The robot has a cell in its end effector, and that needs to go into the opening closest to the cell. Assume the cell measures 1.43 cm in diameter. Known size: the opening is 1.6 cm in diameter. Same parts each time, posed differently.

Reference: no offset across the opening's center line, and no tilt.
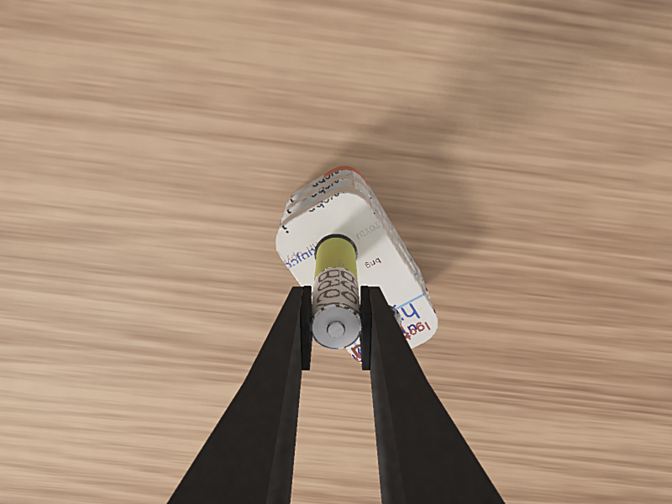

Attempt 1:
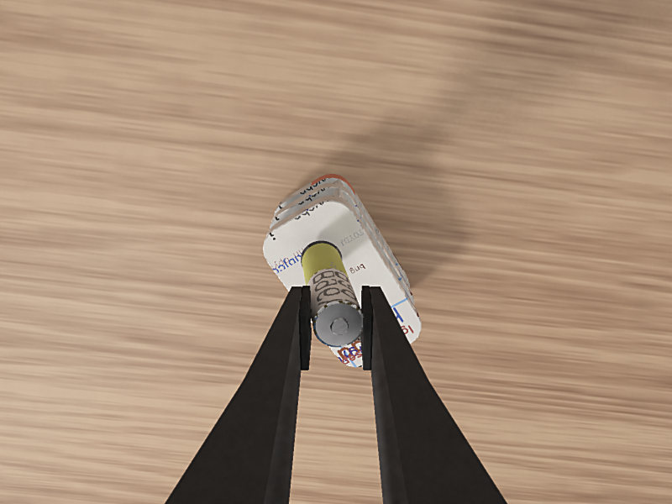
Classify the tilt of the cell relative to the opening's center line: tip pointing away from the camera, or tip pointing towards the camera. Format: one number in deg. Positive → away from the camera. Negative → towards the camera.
4
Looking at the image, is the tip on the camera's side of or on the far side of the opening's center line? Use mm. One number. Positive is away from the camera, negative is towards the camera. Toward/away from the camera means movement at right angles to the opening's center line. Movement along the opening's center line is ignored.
-2.3
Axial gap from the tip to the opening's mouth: 6.4 mm

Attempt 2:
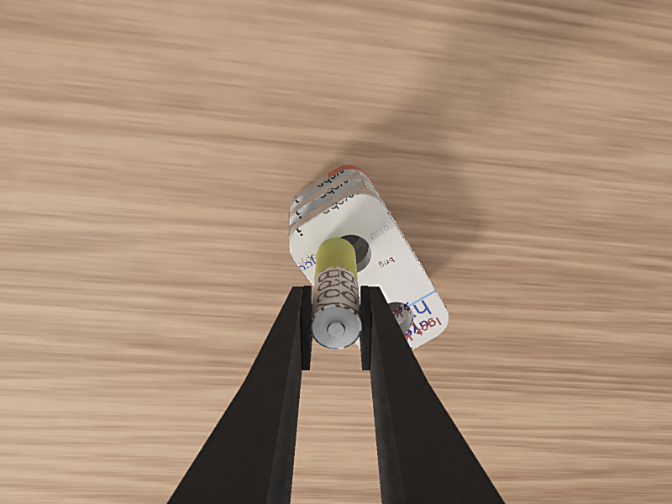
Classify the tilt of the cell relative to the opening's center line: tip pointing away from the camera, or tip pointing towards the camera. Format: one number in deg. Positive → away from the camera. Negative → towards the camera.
2
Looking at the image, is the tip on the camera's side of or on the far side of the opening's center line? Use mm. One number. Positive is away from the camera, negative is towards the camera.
-1.5
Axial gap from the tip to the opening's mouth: 0.7 mm

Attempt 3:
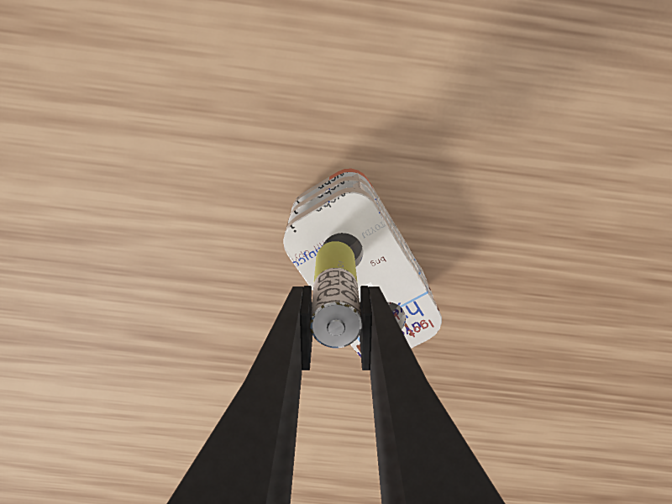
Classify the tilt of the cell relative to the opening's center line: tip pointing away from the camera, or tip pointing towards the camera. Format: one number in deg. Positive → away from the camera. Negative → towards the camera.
1
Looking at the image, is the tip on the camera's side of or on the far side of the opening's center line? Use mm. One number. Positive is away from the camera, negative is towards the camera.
0.1
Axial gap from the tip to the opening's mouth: 6.0 mm
